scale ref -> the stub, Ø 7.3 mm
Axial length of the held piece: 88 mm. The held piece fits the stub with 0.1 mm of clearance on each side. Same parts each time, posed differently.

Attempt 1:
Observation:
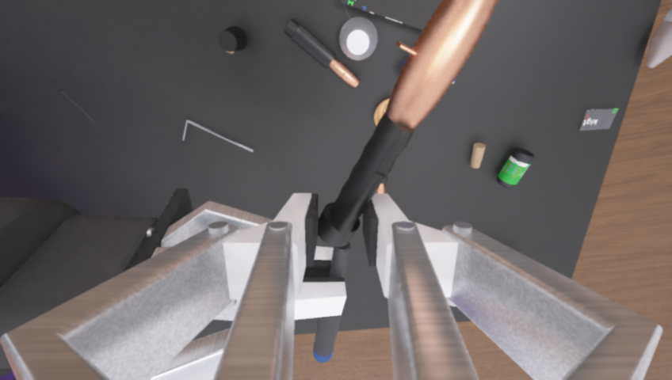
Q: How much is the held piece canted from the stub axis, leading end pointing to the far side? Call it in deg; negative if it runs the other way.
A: -2.6
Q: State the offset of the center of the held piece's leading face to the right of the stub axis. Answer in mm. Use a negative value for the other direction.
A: -4.8
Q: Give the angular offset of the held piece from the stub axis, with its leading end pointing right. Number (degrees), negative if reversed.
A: -16.6
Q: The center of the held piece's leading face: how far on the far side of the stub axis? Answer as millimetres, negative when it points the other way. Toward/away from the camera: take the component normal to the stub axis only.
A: -0.9
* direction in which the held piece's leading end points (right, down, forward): [-0.41, 0.73, 0.55]
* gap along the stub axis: 7.7 mm

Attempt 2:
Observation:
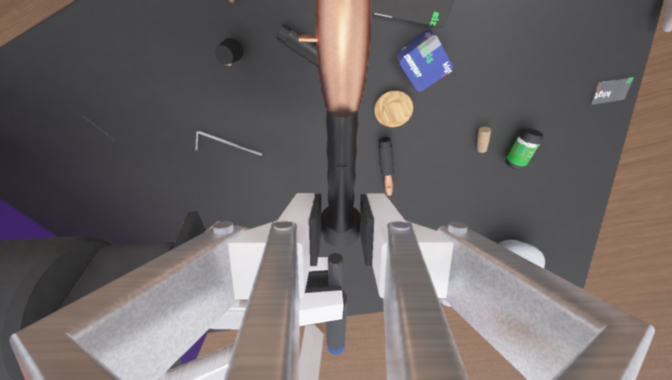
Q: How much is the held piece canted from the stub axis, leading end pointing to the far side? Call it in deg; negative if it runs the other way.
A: -5.1
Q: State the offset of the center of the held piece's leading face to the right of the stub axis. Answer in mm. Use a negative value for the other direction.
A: 2.3
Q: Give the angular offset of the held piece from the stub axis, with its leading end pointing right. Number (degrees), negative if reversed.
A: -0.2
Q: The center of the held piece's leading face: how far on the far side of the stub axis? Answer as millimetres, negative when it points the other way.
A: -2.3
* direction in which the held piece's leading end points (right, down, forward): [-0.02, 0.80, 0.59]
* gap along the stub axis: 21.6 mm

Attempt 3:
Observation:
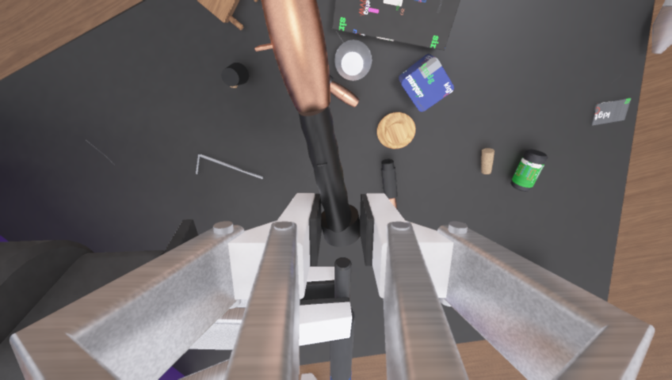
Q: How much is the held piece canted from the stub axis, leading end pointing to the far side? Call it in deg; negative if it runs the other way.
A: 0.7
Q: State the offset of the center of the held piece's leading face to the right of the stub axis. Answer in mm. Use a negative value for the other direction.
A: -0.3
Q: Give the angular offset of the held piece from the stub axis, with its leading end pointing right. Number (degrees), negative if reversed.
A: 10.4
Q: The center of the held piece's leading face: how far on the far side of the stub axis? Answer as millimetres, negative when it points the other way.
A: 4.6
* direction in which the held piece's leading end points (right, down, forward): [0.16, 0.81, 0.56]
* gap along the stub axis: 12.2 mm

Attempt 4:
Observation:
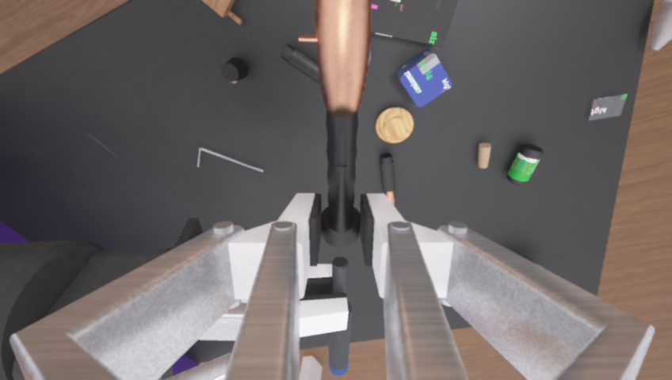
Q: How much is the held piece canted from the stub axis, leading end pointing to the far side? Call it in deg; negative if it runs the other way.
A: 0.0
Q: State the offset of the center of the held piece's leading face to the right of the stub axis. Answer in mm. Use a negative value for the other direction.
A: 0.0
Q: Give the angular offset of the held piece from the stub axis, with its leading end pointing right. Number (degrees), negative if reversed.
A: 0.0
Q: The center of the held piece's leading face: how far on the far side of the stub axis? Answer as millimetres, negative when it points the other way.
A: 0.0
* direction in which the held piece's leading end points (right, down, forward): [-0.02, 0.80, 0.59]
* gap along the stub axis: 18.4 mm

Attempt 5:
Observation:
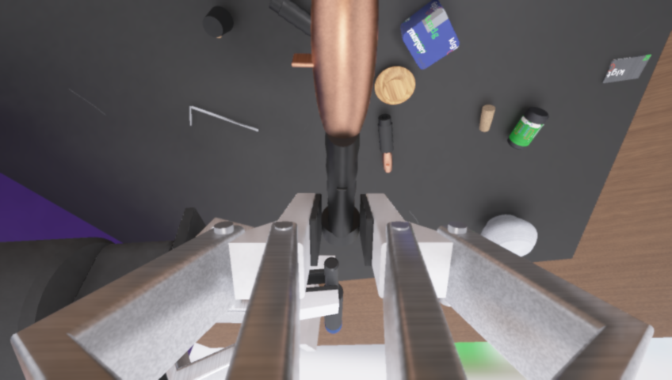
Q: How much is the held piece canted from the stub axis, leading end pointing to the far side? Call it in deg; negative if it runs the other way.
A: 0.0
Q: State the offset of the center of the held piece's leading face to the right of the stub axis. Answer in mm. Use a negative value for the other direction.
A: 4.1
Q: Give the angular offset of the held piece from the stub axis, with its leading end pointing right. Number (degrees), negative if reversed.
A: 0.0
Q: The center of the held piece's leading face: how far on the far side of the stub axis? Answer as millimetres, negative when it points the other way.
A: 2.5
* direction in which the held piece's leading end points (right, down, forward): [-0.03, 0.65, 0.76]
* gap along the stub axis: 25.8 mm

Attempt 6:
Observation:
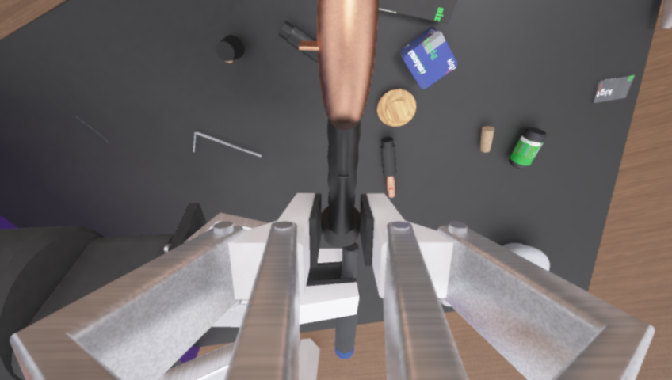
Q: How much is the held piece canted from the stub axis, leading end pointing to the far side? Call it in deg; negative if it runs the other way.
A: 3.3
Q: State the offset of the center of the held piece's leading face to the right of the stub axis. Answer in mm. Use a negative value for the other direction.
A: -4.6
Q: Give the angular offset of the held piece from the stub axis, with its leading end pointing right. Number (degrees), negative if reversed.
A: -0.5
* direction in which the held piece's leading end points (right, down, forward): [-0.04, 0.74, 0.67]
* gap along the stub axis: 9.1 mm

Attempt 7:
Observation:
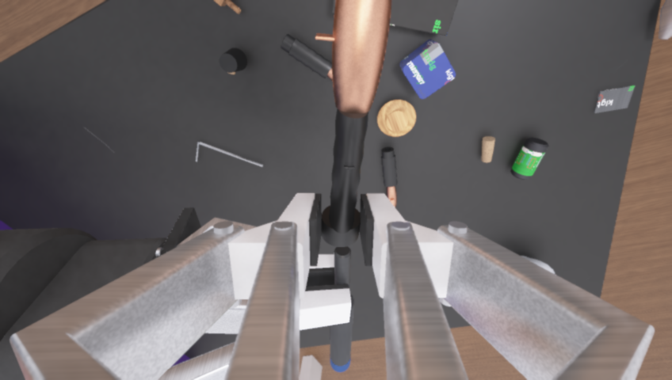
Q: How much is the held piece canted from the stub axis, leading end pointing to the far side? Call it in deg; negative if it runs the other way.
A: 0.1
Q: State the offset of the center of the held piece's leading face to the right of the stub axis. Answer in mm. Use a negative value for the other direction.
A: -1.3
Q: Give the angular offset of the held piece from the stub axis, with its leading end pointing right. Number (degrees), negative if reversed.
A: -3.7
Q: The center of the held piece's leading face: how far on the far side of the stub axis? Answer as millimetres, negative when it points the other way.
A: 1.2
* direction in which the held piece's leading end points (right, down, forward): [-0.09, 0.80, 0.59]
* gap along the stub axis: 9.2 mm
